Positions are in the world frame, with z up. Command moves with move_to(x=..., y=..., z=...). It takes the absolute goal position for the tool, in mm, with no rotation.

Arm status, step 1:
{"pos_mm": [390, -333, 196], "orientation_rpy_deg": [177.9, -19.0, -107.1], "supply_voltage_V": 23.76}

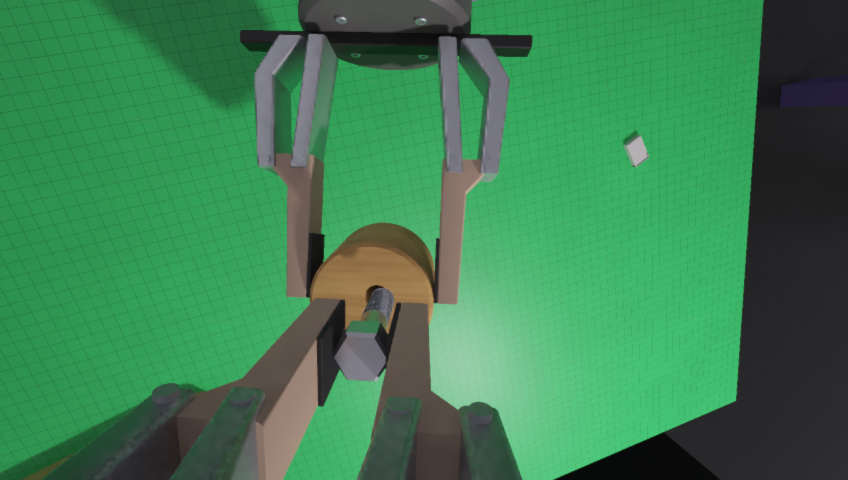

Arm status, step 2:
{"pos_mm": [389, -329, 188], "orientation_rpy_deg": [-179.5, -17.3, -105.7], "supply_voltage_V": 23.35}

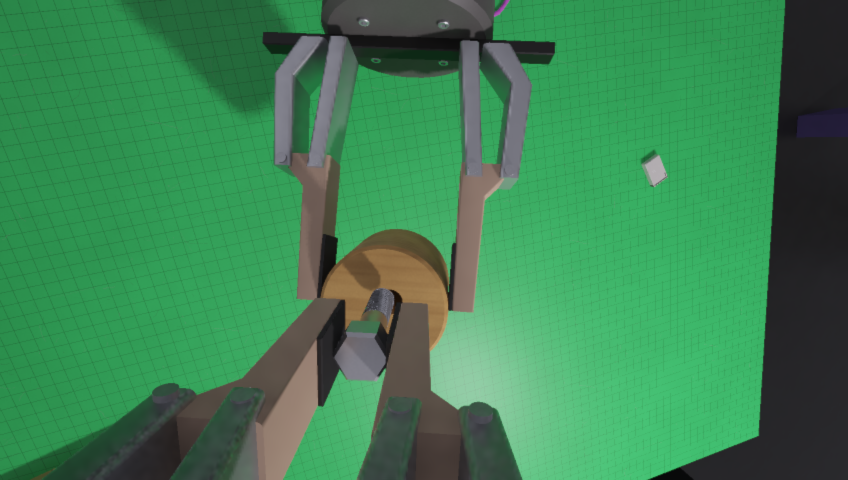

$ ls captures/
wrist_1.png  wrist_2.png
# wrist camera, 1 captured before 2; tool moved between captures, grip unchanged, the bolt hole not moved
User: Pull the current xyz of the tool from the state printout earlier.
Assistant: [389, -329, 188]
